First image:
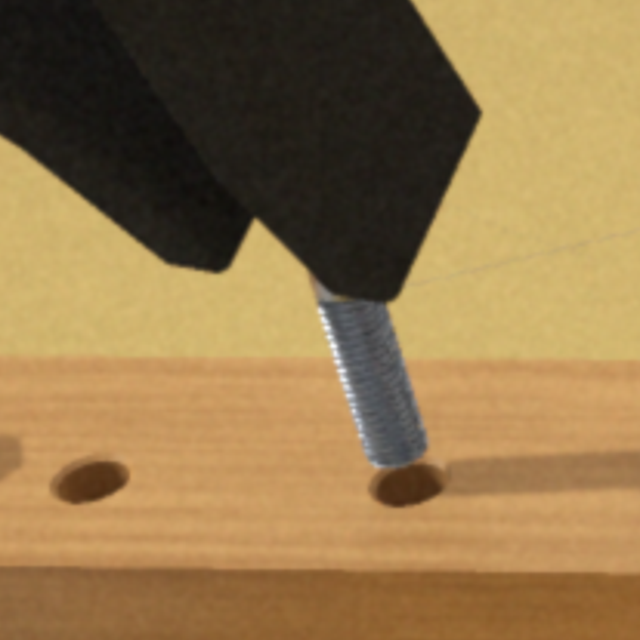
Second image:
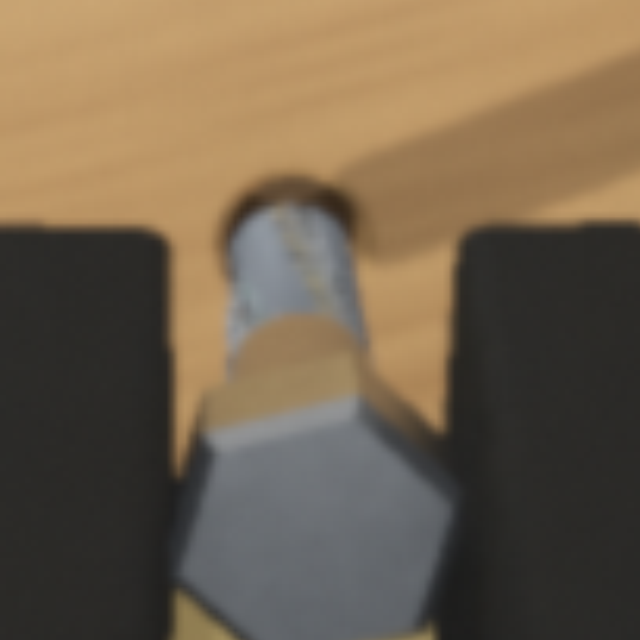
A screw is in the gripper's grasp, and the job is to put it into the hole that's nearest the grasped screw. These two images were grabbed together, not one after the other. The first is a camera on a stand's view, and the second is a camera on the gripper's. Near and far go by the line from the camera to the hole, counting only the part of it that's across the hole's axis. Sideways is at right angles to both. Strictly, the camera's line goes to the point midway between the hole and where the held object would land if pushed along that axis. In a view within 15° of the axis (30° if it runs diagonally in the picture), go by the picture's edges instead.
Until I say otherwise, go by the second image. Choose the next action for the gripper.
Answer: It's lined up and straight, so slide it straight in.
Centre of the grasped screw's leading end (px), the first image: (398, 451)
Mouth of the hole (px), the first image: (410, 481)
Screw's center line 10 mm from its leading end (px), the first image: (366, 351)
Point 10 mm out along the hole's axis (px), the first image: (379, 382)
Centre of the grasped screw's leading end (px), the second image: (289, 261)
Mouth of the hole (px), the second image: (295, 244)
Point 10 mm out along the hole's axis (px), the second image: (302, 308)
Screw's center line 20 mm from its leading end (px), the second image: (303, 410)
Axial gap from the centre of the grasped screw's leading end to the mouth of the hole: 3.0 mm
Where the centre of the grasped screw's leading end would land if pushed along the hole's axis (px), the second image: (288, 243)
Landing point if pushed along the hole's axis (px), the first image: (407, 480)
